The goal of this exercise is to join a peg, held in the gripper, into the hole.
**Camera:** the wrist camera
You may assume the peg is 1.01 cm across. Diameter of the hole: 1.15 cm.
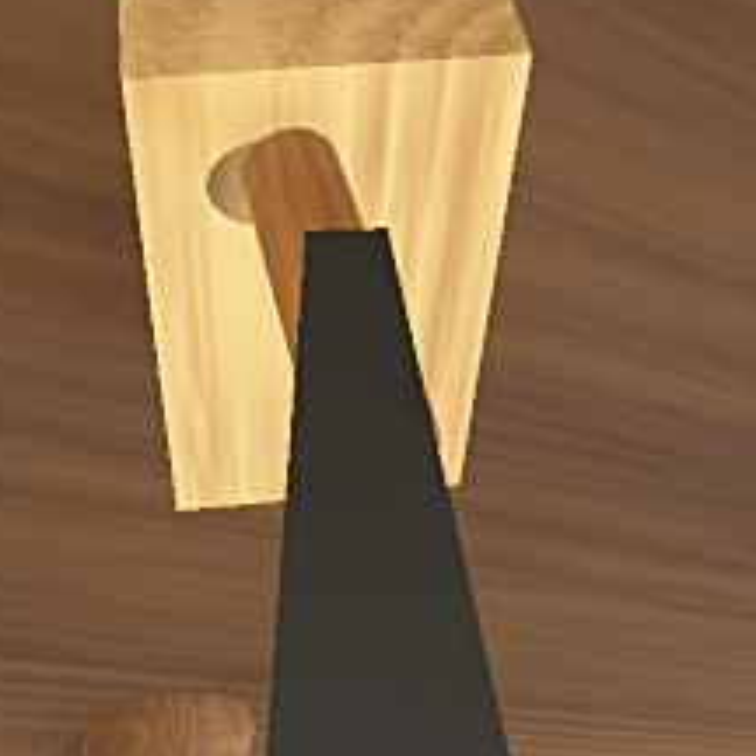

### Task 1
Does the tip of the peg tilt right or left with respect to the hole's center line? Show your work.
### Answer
Tip at (287, 162)
10 mm back along its center line: (307, 223)
If it were straight, that would be at (298, 230)
The difference has a component of 10.1 px right
At about 10.41 px/mm, that's 10.1 / 10.41 = 1.0 mm
Its back end leans asin(1.0 / 10) = 6° that way, so its tip points left
So: Left
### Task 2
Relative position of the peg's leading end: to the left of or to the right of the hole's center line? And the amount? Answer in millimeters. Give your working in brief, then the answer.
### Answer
Tip at (287, 162), hole at (262, 184)
Gap along the axis ≈ 1.4 mm
Pushed straight in, it lands at (286, 152)
Its miss has a component of 28.3 px right
Scale that way ≈ 9.71 px/mm
Offset = 28.3 / 9.71 = 2.9 mm
So: Right, 2.9 mm
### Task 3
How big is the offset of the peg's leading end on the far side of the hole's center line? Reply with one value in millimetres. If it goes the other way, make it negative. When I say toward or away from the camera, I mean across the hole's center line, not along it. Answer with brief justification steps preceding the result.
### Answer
Tip at (287, 162), hole at (262, 184)
Gap along the axis ≈ 1.4 mm
Pushed straight in, it lands at (286, 152)
Its miss has a component of 28.1 px to the near side
Scale that way ≈ 7.44 px/mm
Offset = 28.1 / 7.44 = 3.8 mm
So: -3.8
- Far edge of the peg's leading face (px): (291, 190)
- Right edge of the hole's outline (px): (316, 176)
